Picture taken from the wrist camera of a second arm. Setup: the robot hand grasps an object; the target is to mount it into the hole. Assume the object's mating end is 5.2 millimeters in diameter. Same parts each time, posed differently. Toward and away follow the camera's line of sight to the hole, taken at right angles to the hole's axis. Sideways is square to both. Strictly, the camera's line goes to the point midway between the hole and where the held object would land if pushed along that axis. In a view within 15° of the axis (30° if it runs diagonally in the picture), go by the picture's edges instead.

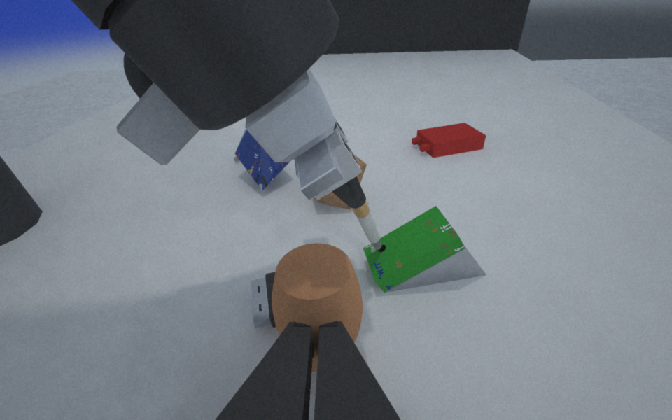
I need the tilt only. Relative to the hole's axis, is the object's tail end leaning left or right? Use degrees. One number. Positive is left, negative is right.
-10
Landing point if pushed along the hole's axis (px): (380, 249)
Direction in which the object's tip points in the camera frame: [0.37, 0.72, 0.58]
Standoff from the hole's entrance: 2.2 mm

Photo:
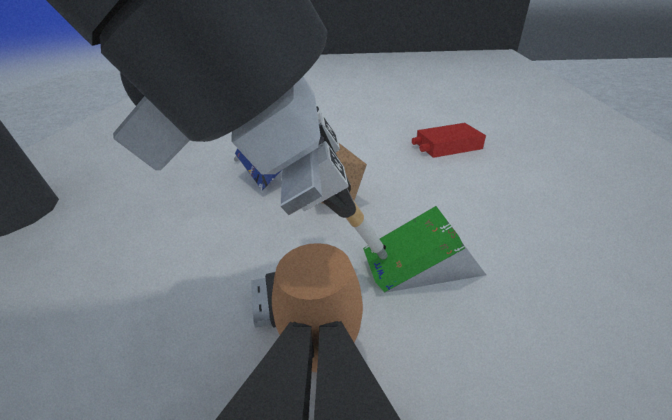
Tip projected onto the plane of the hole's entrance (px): (384, 257)
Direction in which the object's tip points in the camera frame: [0.54, 0.72, 0.43]
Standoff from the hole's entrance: 0.4 mm

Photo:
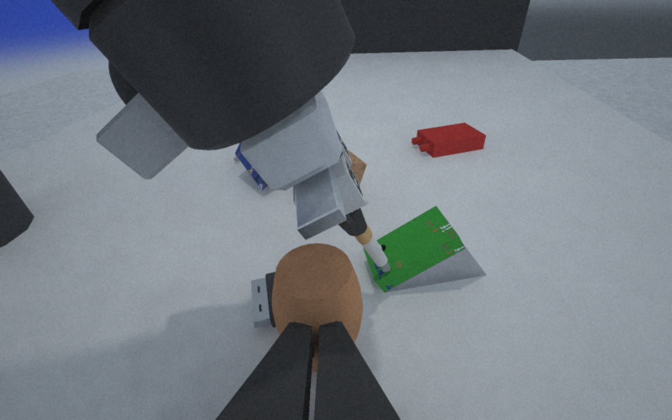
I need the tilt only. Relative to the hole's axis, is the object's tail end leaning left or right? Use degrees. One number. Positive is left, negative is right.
-4
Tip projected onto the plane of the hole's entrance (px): (387, 269)
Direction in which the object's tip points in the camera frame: [0.46, 0.67, 0.58]
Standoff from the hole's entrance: 0.3 mm

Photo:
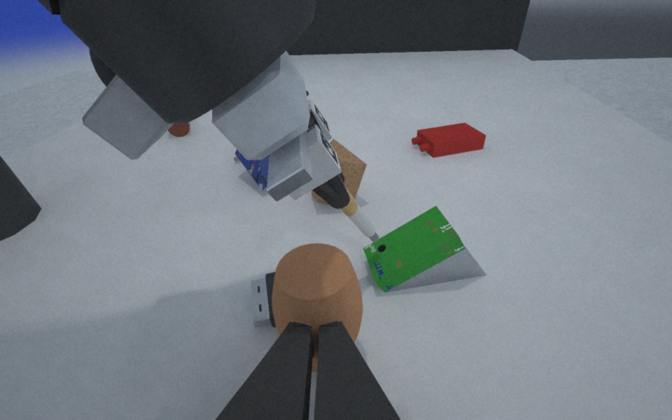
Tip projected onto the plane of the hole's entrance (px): (383, 249)
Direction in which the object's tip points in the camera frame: [0.52, 0.61, 0.61]
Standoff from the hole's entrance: 10.8 mm

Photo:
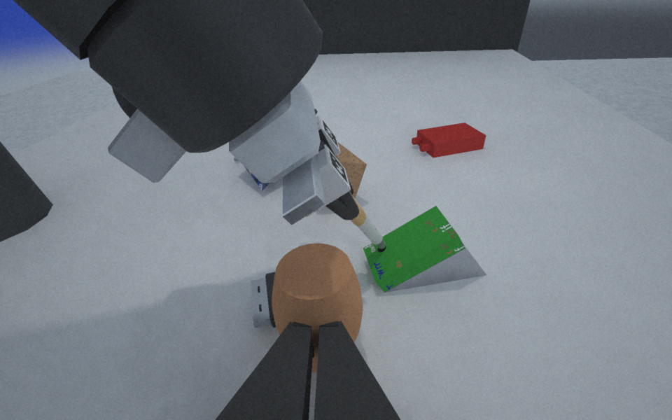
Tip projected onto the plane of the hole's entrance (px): (382, 246)
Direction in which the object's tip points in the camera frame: [0.51, 0.59, 0.62]
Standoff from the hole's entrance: 0.3 mm

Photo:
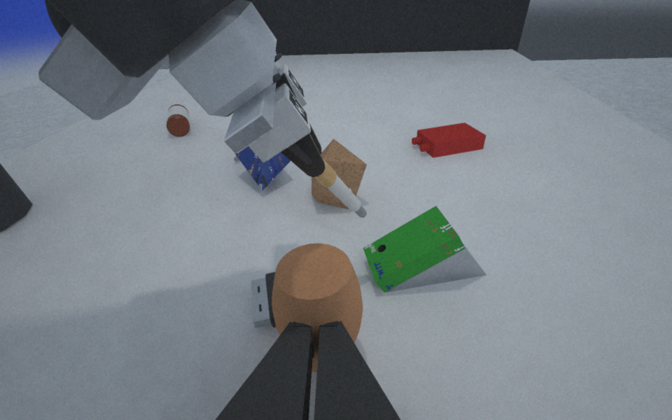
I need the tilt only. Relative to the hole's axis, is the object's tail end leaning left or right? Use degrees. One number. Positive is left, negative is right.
+5
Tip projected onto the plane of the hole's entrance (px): (386, 245)
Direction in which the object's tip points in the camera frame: [0.60, 0.60, 0.53]
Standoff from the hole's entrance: 29.8 mm

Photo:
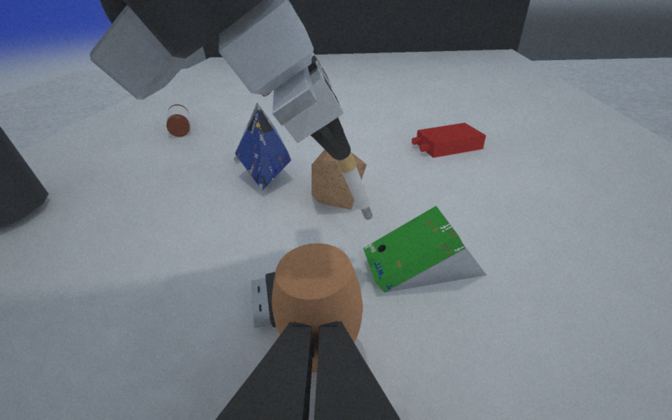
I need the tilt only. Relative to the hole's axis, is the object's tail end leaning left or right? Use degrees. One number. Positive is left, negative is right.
-13
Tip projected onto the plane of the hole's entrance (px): (389, 244)
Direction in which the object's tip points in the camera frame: [0.38, 0.84, 0.38]
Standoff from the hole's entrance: 26.9 mm

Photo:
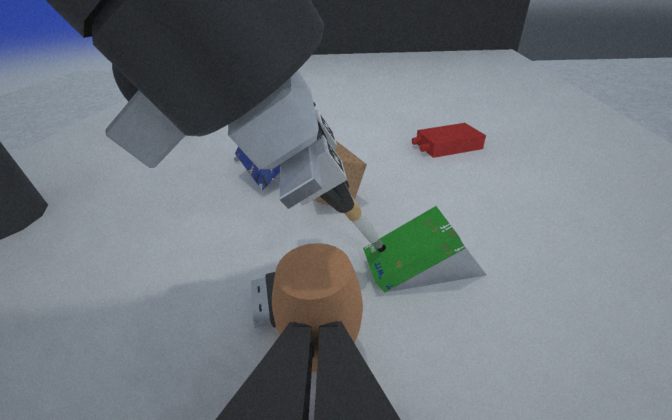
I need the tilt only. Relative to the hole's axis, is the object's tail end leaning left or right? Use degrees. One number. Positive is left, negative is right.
0
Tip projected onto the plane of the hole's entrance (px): (381, 248)
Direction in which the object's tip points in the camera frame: [0.52, 0.64, 0.56]
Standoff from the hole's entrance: 2.8 mm
